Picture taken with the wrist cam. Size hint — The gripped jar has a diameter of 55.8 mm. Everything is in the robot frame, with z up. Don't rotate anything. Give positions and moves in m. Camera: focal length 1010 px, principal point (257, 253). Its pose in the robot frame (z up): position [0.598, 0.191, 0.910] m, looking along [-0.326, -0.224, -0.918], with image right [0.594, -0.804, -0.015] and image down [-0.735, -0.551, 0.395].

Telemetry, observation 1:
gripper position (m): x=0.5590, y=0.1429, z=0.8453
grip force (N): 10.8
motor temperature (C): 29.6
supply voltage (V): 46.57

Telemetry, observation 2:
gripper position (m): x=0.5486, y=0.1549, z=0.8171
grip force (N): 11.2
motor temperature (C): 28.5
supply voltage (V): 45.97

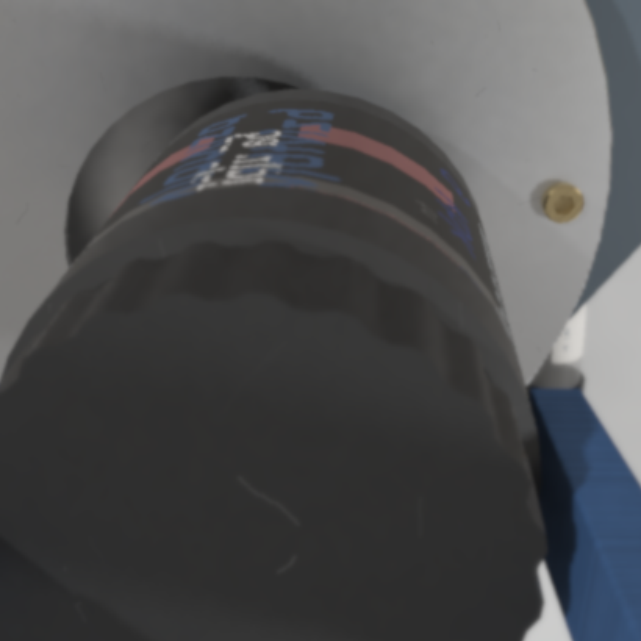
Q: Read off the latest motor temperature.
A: 28.5 C
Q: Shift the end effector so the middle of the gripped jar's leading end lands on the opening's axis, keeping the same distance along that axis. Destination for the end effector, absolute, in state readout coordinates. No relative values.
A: x=0.5410, y=0.1626, z=0.8171
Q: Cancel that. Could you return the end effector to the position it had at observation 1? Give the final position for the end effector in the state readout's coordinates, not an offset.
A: x=0.5590, y=0.1429, z=0.8453
